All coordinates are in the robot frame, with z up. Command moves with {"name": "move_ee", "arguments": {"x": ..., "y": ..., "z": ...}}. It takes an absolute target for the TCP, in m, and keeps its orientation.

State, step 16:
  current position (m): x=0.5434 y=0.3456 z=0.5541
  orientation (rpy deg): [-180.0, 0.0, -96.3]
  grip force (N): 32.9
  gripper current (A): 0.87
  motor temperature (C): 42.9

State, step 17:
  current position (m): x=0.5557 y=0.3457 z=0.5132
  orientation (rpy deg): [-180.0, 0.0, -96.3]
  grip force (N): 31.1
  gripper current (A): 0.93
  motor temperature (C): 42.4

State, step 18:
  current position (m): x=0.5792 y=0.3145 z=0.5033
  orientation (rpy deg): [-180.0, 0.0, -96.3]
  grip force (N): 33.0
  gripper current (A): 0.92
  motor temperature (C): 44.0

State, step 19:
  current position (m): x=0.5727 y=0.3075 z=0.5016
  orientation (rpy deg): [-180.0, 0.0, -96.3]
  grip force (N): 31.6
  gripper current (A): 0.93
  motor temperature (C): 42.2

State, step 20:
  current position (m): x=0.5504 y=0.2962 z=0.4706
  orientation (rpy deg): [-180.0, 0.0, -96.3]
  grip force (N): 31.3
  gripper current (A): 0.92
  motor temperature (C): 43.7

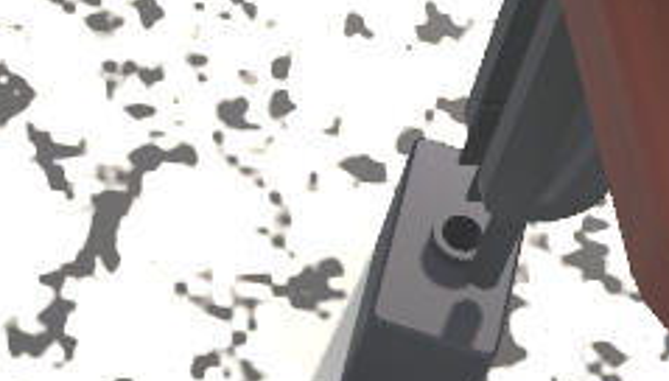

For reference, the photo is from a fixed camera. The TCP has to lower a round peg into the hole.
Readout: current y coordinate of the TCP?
0.2962 m
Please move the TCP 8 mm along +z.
{"name": "move_ee", "arguments": {"x": 0.5504, "y": 0.2962, "z": 0.4786}}
